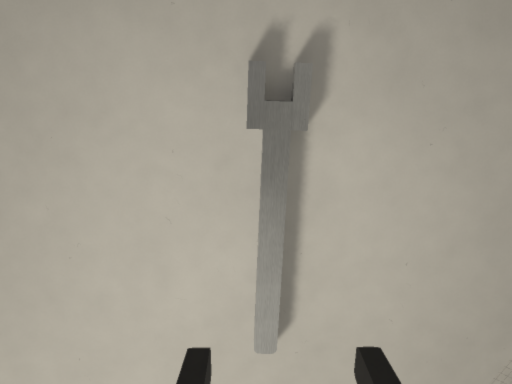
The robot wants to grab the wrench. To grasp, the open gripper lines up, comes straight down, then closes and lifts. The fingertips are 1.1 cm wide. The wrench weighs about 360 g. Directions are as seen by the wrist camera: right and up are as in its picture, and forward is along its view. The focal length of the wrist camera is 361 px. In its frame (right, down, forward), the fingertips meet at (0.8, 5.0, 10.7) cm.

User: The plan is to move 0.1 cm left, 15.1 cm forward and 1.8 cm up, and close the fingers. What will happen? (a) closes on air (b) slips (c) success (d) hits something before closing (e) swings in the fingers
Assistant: c

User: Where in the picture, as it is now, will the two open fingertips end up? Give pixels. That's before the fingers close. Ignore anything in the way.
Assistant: (236, 236) and (296, 236)

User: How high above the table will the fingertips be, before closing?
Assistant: 0.5 cm

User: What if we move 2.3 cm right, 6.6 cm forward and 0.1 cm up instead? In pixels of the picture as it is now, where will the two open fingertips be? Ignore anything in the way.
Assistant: (276, 294) and (365, 293)

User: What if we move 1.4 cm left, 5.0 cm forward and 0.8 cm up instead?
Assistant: (192, 288) and (291, 288)

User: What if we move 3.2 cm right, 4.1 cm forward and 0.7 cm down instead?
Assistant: (300, 329) and (405, 329)

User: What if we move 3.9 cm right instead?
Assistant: (341, 359) and (484, 359)

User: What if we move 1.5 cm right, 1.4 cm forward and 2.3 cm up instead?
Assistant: (259, 273) and (387, 273)

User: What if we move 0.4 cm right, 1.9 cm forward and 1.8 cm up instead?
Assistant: (230, 284) and (352, 283)
